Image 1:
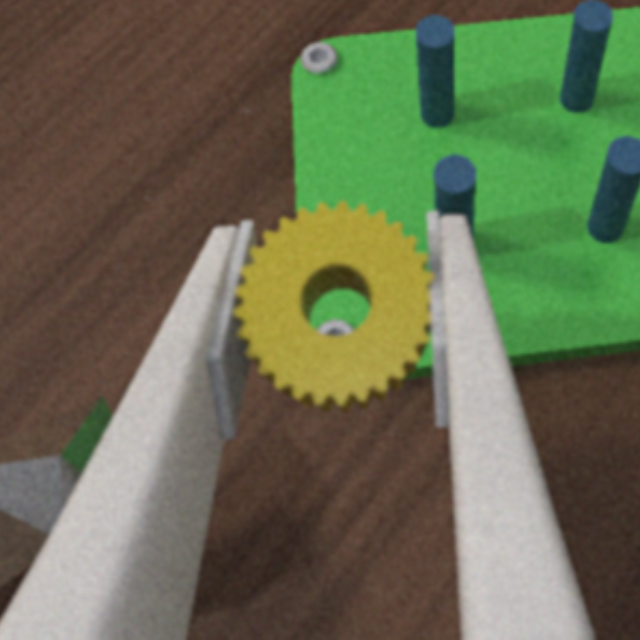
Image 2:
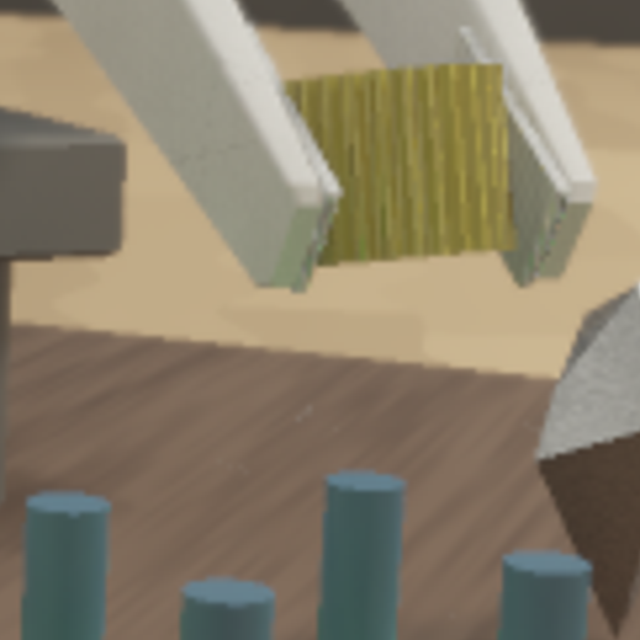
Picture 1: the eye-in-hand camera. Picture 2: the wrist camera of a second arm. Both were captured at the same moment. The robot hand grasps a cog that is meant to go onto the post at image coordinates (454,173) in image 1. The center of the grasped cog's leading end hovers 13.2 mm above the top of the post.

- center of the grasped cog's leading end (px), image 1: [341, 320]
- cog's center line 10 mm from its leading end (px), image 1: [338, 308]
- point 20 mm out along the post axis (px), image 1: [455, 101]
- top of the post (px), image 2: [365, 481]
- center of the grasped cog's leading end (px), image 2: [396, 259]
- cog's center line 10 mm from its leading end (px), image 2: [387, 146]
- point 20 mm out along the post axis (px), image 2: [381, 232]
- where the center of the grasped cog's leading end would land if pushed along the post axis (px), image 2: [387, 406]
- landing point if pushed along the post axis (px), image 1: [351, 353]

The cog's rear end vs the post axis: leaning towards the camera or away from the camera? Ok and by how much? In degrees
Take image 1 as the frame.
12° towards

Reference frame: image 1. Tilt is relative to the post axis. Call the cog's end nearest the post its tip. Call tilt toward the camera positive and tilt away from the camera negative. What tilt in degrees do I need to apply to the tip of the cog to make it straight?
+12°

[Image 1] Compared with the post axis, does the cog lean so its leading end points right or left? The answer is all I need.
left

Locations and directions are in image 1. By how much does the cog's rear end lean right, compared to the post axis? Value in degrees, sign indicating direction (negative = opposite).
3

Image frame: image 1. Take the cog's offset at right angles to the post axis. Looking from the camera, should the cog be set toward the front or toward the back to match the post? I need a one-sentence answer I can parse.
It should be set toward the back.

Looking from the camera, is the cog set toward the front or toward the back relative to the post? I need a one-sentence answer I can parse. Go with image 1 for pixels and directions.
It is set toward the front.

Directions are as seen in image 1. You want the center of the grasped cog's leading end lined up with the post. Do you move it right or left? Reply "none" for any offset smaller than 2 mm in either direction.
right

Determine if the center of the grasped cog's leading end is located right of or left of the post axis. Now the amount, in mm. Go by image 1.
17 mm left

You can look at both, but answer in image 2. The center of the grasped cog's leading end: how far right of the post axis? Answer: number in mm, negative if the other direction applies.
1

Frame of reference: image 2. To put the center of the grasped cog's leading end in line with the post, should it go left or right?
left
